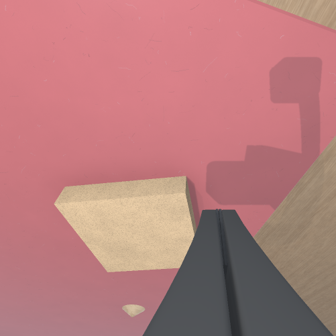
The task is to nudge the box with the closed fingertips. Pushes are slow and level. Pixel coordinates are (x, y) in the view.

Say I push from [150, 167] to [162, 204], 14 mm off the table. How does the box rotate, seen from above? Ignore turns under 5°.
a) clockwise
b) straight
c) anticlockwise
a
